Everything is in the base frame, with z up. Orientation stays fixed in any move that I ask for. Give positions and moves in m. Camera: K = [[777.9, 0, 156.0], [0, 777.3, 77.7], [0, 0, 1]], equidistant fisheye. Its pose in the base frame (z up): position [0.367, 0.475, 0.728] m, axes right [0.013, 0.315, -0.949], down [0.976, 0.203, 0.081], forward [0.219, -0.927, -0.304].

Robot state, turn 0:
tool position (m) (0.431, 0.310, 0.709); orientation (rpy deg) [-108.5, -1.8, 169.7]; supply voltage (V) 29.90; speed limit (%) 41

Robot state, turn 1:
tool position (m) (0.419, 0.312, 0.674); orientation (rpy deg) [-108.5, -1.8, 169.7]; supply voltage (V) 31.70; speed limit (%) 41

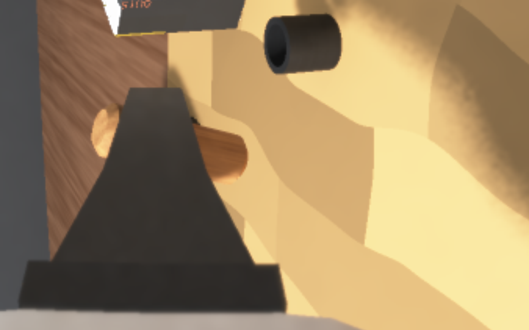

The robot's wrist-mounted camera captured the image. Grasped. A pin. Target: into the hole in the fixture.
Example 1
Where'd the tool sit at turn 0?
(0.431, 0.310, 0.709)
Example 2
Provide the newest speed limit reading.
41%
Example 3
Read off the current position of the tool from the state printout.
(0.419, 0.312, 0.674)
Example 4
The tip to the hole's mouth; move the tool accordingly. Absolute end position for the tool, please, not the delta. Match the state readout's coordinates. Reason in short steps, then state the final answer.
Now at (0.419, 0.312, 0.674)
Move by (-0.019, -0.040, -0.030)
x: 0.419 - 0.019 = 0.400
y: 0.312 - 0.040 = 0.272
z: 0.674 - 0.030 = 0.644
Answer: (0.400, 0.272, 0.644)
